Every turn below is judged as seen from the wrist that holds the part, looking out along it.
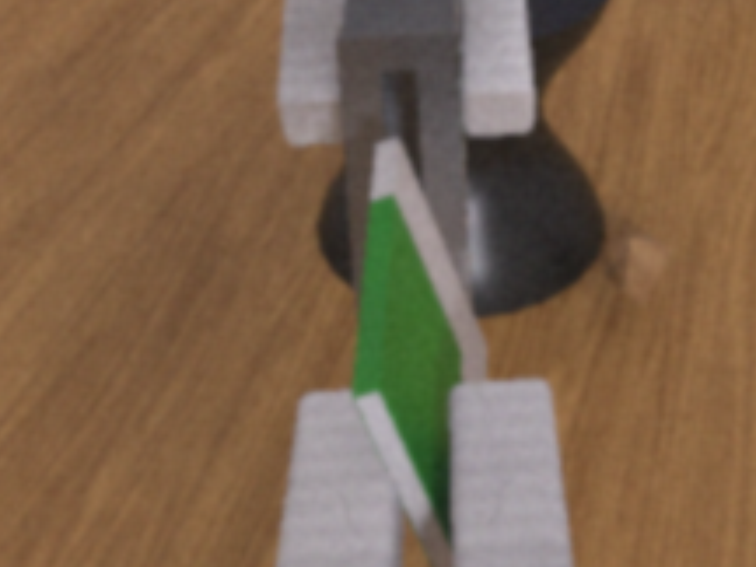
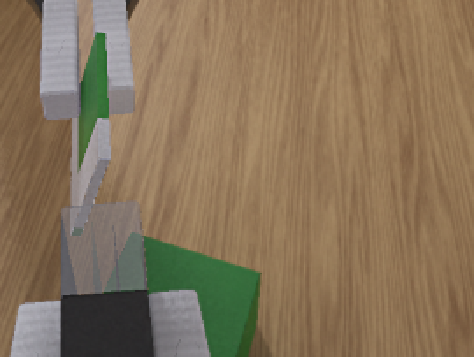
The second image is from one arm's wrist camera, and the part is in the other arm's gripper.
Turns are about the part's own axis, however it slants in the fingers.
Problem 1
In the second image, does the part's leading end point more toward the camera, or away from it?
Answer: Toward

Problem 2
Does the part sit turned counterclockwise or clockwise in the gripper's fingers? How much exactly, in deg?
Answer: 17 degrees counterclockwise
